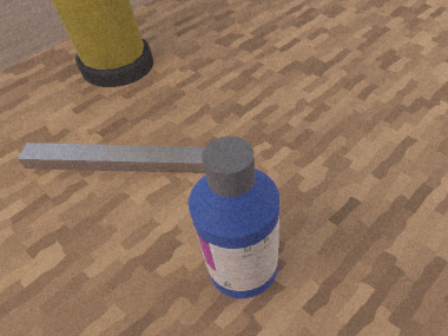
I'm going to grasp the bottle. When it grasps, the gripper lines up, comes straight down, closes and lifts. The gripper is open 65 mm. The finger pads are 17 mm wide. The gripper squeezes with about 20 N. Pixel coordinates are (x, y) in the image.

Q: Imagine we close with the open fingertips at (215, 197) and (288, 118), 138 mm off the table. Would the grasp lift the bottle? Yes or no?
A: No
